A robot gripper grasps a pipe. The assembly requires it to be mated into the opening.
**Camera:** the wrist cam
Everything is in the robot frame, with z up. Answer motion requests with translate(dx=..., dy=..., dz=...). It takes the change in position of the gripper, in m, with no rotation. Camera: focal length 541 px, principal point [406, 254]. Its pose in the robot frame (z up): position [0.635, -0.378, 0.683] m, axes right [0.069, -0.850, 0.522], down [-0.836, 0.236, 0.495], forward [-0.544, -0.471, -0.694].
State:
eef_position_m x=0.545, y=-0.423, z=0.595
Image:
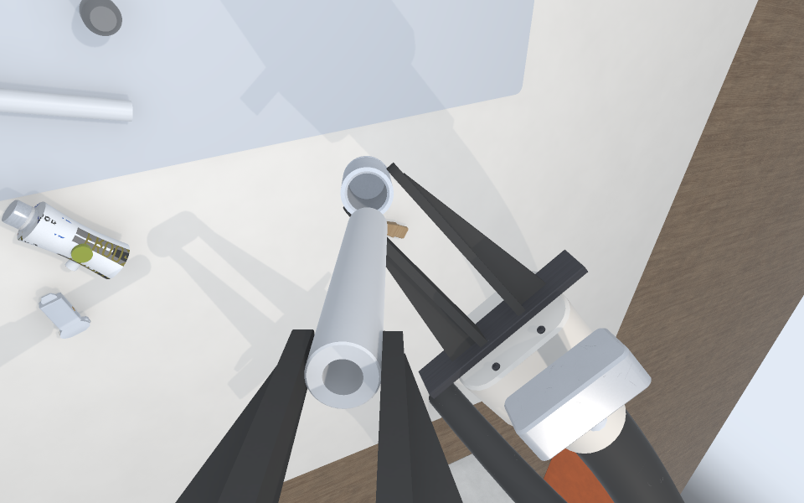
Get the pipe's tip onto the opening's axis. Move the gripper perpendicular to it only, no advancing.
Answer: translate(dx=0.008, dy=-0.001, dz=-0.002)
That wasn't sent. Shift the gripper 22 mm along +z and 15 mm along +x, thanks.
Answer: translate(dx=0.015, dy=0.000, dz=0.022)
